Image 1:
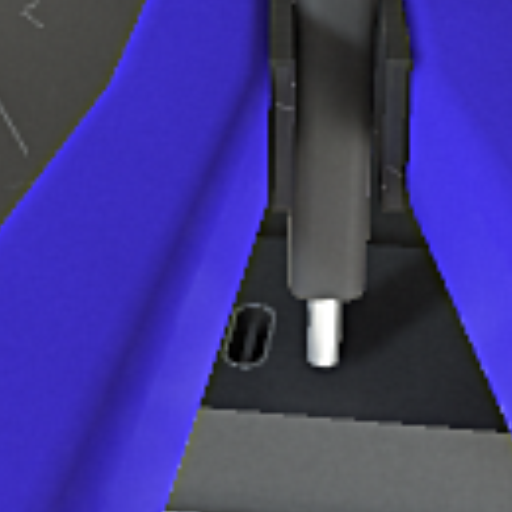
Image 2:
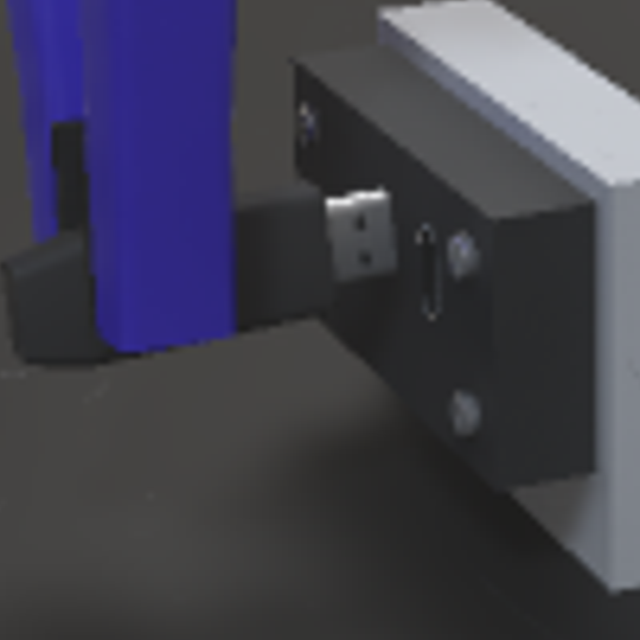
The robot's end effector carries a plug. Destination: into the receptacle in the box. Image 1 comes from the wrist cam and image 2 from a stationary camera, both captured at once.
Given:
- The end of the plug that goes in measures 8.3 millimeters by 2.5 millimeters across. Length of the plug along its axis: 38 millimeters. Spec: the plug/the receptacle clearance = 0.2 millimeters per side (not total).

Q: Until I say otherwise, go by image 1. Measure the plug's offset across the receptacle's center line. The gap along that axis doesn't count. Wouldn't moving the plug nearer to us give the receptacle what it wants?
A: No

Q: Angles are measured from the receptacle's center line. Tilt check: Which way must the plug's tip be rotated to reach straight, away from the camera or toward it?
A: The tip must be rotated 3° away from the camera.

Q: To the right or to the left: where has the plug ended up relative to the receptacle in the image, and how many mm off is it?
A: To the right, 6.0 mm

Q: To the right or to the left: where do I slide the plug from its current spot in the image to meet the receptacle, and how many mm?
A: To the left, 6.0 mm

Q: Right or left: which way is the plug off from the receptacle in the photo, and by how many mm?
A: Right, 6.0 mm

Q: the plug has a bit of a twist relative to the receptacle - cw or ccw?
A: ccw

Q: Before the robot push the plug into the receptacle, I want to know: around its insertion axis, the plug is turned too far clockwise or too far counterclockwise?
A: Too far counterclockwise
